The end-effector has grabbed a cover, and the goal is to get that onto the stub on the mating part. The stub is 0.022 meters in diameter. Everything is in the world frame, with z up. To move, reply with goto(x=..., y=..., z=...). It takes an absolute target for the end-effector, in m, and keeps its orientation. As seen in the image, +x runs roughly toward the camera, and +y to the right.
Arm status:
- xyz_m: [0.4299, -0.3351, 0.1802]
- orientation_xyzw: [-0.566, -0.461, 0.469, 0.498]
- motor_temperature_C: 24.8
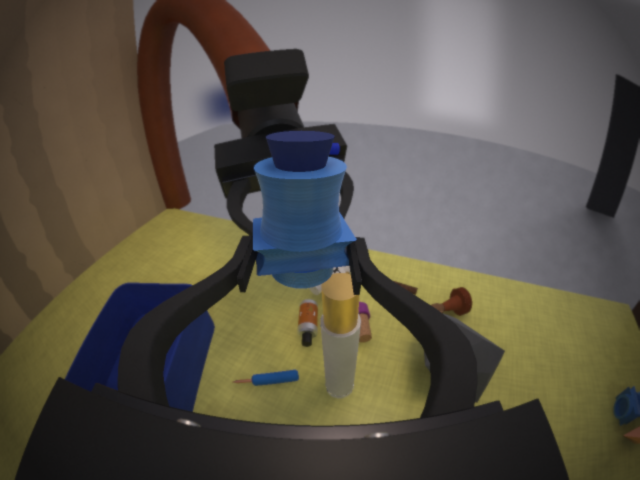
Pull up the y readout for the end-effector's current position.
-0.3351
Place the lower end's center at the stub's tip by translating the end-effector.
goto(x=0.4191, y=-0.3148, z=0.1537)
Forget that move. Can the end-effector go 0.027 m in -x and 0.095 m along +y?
goto(x=0.4029, y=-0.2401, z=0.1802)
